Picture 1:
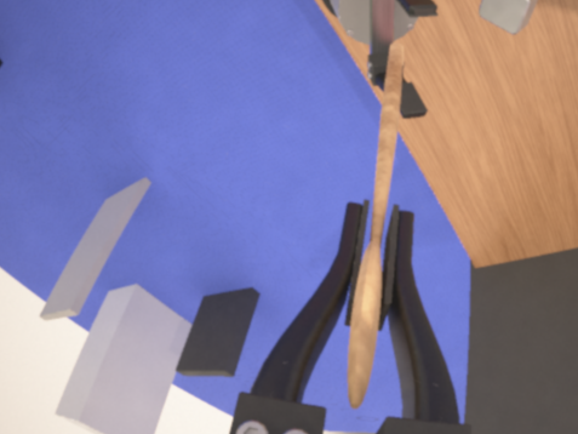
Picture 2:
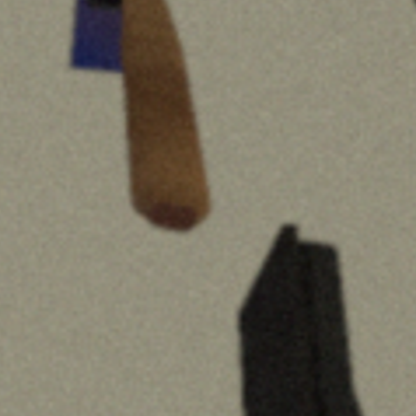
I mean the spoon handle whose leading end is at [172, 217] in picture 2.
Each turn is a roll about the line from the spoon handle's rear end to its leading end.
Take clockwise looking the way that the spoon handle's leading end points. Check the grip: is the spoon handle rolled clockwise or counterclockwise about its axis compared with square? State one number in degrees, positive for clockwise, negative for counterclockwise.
-7.8
